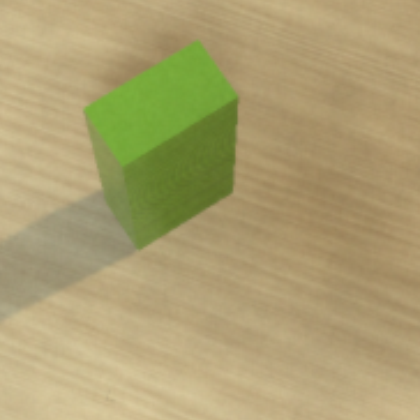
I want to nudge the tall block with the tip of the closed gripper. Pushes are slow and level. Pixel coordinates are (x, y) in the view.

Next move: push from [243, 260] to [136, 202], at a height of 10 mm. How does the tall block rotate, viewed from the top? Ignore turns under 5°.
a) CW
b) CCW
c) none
a
